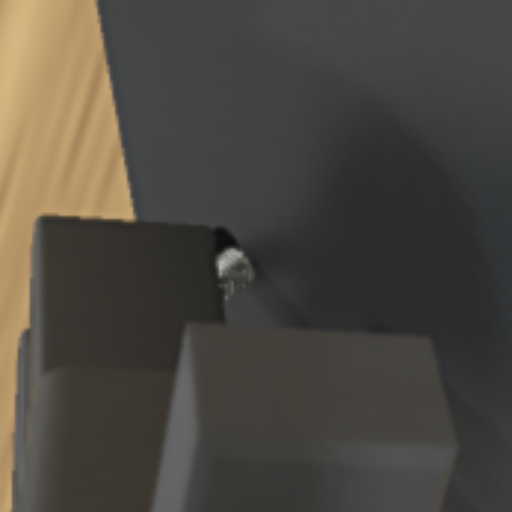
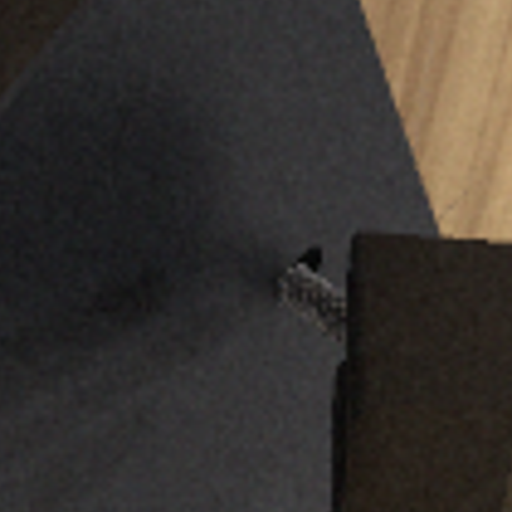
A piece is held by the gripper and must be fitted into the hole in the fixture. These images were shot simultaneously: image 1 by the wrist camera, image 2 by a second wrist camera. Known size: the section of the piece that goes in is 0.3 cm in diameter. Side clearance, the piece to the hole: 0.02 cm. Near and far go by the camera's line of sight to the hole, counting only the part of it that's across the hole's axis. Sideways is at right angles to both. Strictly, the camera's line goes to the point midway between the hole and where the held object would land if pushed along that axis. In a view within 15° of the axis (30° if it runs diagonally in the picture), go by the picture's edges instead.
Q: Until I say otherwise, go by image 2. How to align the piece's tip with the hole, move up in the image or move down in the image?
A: up
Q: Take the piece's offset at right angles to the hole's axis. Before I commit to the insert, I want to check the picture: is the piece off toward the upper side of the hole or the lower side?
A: It's off toward the lower side in the picture.
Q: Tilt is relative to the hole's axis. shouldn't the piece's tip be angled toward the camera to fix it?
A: yes
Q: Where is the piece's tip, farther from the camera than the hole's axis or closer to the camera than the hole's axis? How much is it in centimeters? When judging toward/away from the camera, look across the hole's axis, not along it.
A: 0.1 cm closer
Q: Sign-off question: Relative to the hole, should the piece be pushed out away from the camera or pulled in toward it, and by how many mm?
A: Out away from the camera, 1 mm
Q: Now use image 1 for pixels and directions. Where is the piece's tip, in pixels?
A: (239, 266)
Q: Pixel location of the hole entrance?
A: (225, 248)
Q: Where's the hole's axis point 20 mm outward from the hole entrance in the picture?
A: (11, 346)
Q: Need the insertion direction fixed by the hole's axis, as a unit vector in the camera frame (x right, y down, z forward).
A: [0.76, -0.19, 0.62]
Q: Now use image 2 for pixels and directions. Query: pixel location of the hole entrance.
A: (306, 268)
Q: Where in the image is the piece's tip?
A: (291, 284)
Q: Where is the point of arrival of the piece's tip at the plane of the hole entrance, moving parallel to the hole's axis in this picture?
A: (287, 282)
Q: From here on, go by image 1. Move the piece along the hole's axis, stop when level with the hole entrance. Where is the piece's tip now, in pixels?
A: (242, 264)
